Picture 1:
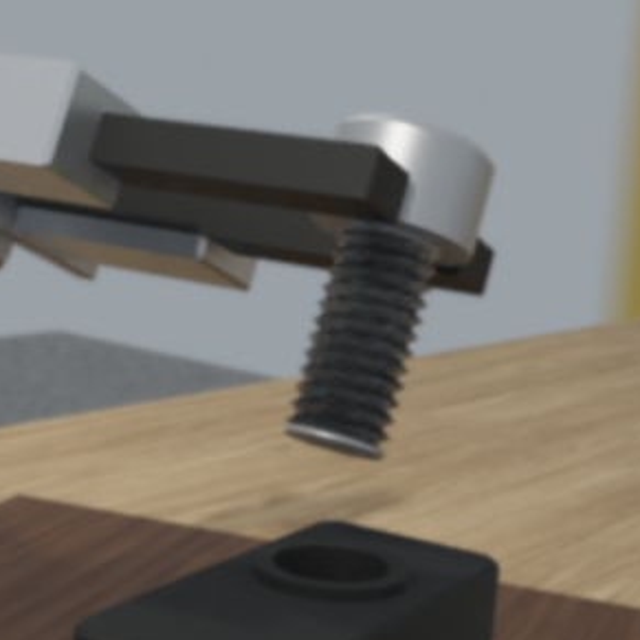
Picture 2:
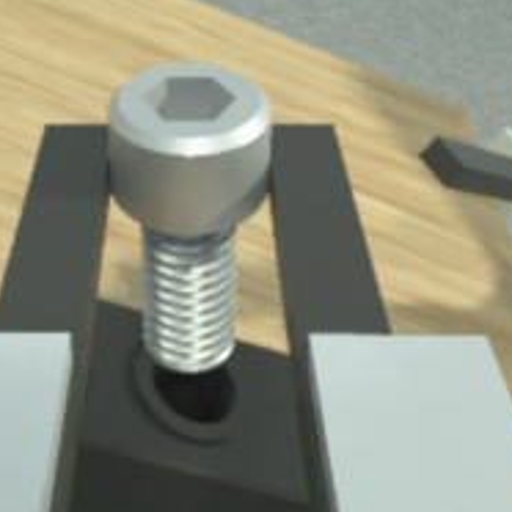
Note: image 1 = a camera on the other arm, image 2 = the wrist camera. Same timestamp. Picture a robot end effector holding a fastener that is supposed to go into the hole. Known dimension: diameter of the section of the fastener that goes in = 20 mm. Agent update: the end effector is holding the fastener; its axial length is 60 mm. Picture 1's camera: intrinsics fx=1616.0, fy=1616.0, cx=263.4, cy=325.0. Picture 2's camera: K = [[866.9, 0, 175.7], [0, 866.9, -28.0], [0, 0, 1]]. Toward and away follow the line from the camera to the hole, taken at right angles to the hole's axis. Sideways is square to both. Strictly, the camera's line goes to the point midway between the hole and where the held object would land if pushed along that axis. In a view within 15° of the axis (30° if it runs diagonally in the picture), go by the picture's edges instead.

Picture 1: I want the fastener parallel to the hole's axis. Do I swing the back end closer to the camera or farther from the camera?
closer
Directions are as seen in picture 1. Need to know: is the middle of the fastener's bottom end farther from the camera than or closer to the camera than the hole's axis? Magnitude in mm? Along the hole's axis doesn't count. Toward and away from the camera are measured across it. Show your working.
Picture 1: bottom at [332, 446], hole at [331, 563]
Picture 2: bottom at [189, 337], hole at [194, 382]
Let g be the gap along the axis, d the offset away from picture 1's camera, and s the offset to the right in picture 1
s ≈ -1.5 mm
In picture 1 it looks 21.0 mm out along the axis: 0.96 g + 0.29 d = 21.0
In picture 2 it looks 6.9 mm out along the axis: 0.71 g - 0.55 d + 0.45 s = 6.9
Solving: g = 18.7 mm, d = 10.4 mm
Answer: 10.4 mm farther
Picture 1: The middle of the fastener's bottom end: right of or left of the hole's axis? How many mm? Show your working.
Bottom at [332, 446], hole at [331, 563]
Gap along the axis ≈ 18.8 mm
Pushed straight in, it lands at [324, 546]
Its miss has a component of 8.3 px left
Scale that way ≈ 5.52 px/mm
Offset = 8.3 / 5.52 = 1.5 mm
Answer: 1.5 mm left
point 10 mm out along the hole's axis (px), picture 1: [335, 509]
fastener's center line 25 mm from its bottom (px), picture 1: [368, 317]
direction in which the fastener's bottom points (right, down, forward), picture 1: [-0.27, 0.95, -0.15]
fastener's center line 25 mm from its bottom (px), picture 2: [189, 245]
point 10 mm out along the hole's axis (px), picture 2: [210, 352]
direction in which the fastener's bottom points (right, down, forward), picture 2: [0.01, 0.92, 0.39]
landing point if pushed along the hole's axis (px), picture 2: [159, 395]
